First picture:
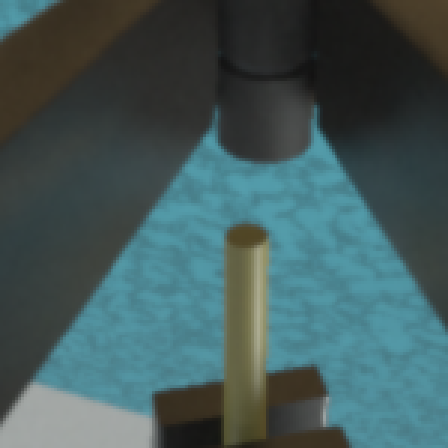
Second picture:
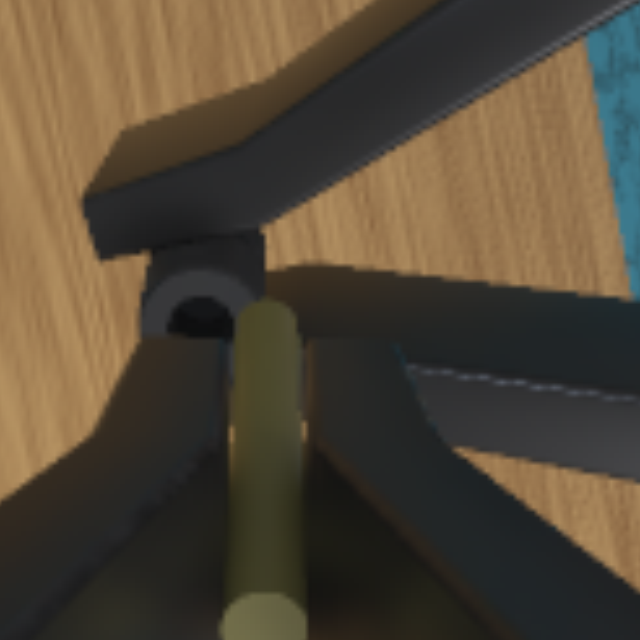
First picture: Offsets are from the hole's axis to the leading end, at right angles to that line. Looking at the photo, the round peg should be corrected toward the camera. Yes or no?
No
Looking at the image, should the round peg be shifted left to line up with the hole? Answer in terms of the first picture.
No
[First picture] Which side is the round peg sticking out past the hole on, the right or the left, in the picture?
left
